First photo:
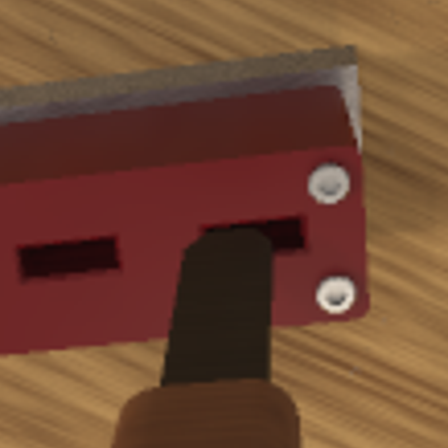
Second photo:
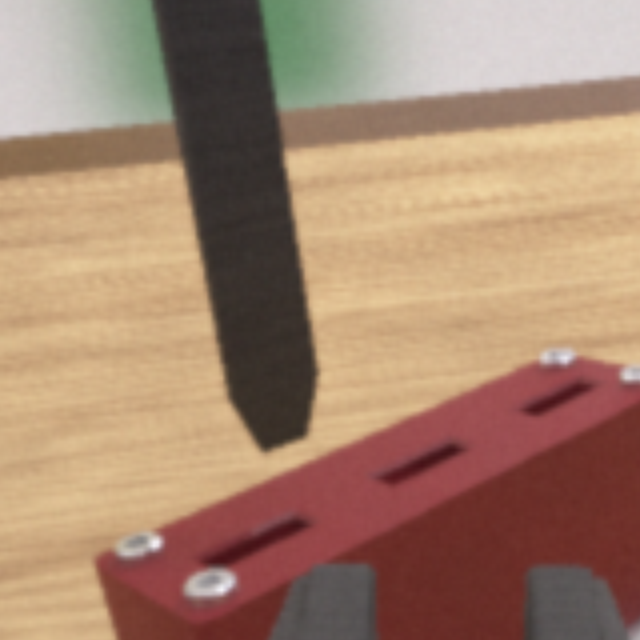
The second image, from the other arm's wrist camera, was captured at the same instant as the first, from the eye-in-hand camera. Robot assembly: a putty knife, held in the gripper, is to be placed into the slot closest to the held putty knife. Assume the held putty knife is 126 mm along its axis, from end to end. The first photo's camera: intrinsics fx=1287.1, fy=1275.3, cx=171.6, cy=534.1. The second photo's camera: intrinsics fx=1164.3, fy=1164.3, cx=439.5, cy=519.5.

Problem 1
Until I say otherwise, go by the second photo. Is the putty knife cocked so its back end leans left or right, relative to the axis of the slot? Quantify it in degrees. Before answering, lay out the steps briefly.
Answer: Leading end at x=284, y=444
50 mm back along its center line: x=212, y=33
If it were straight, that would be at x=202, y=35
The difference has a component of 11.2 px right
At about 8.95 px/mm, that's 11.2 / 8.95 = 1.3 mm
Its back end leans asin(1.3 / 50) = 1° that way, so its leading end points left
Answer: Right, 1 deg

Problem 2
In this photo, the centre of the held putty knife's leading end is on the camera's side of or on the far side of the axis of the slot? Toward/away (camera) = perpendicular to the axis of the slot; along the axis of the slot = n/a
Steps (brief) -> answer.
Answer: The second photo: leading end at x=284, y=444, slot at x=257, y=538
The first photo: leading end at x=230, y=232, slot at x=254, y=239
Let g be the gap along the axis, d the offset away from the second photo's camera, and s the offset to the right in the second photo
s ≈ 6.2 mm
In the second photo it looks 11.3 mm out along the axis: 0.9 g + 0.43 d - 0.01 s = 11.3
In the first photo it looks -1.3 mm out along the axis: 0.33 g + 0.84 d - 0.43 s = -1.3
Solving: g = 14.6 mm, d = -4.1 mm
Answer: Camera's side

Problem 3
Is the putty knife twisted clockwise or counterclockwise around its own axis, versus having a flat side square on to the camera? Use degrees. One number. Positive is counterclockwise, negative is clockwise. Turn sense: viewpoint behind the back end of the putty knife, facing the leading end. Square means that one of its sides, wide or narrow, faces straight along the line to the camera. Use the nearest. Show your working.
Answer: Across its leading end, its midline runs from x=263, y=453 to x=305, y=436
Square to the camera, that would run from x=258, y=449 to x=310, y=440
So it's rolled about 32° counterclockwise
Answer: 32

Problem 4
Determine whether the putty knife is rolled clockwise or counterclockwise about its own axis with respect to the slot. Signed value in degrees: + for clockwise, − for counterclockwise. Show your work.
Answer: Across its leading end, its midline runs from x=263, y=453 to x=305, y=436
Matched to the slot, that would run from x=263, y=453 to x=305, y=436
So it's rolled about 0°
Answer: 0
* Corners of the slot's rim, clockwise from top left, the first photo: x=202, y=229, x=302, y=218, x=305, y=250, x=206, y=260
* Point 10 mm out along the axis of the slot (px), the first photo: x=255, y=261
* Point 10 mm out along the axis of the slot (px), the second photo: x=242, y=473
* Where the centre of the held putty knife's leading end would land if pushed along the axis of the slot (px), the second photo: x=304, y=542
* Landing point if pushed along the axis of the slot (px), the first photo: x=230, y=202
